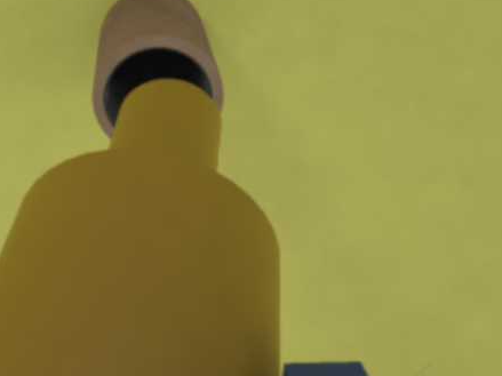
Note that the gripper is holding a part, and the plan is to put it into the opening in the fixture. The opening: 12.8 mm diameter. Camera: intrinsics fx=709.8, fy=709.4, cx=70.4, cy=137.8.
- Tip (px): [170, 120]
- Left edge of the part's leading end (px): [123, 120]
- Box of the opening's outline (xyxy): [105, 49, 209, 145]
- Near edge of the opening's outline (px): [151, 49]
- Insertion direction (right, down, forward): [0.07, -0.42, 0.90]
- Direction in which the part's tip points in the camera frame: [0.23, -0.60, 0.77]
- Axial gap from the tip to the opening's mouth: 10 mm
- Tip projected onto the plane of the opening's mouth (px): [166, 87]

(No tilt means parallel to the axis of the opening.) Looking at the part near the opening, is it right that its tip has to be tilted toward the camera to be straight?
No

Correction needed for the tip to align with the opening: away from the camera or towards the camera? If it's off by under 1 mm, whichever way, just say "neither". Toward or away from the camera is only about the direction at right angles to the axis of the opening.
Away

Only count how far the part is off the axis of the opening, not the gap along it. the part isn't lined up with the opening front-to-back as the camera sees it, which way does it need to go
back, away from the camera
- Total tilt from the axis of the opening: 15 degrees
